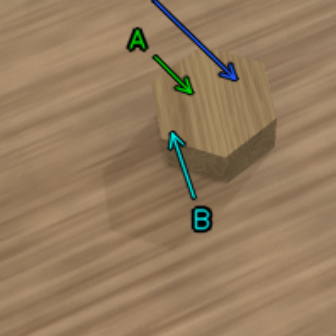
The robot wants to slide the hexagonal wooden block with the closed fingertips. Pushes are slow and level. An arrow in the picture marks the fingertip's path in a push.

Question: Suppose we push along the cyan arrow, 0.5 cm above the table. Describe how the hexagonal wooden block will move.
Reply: It slides, and turns clockwise by about 30° (seen from above).
